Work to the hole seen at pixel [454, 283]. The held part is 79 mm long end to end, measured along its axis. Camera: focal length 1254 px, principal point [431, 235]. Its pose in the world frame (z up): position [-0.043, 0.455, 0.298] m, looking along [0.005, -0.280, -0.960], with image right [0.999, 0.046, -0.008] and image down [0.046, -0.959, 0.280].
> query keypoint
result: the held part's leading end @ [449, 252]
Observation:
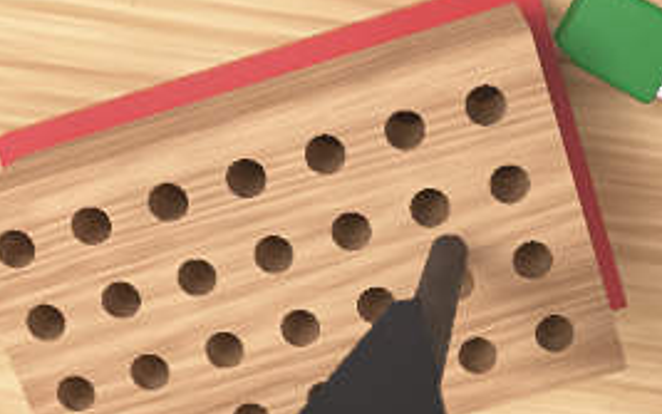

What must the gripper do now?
Swing the held part's tail end 4 degrees to the right and 4 degrees away from the viewer, pivoting on its tip. Move the held part 0.8 mm to the right and 7.1 mm away from the viewer. Then push it straight in.

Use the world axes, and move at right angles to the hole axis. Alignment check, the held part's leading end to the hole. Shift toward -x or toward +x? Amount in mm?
1.4 mm +x

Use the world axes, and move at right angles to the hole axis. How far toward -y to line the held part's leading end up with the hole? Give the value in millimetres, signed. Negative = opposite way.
7.0

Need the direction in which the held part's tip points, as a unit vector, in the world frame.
[0.07, -0.07, -0.99]

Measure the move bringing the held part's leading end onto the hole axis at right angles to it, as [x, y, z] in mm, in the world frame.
[1.4, -7.0, 0.0]

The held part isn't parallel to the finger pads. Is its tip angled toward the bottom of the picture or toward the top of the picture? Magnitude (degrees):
6 degrees down

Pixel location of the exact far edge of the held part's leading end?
[449, 270]

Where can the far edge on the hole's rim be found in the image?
[454, 302]

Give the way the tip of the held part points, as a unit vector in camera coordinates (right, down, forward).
[0.07, -0.21, 0.98]

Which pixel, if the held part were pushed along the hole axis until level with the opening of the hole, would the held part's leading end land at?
[449, 249]

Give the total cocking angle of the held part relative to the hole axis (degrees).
6

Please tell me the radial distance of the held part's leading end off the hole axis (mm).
7.1
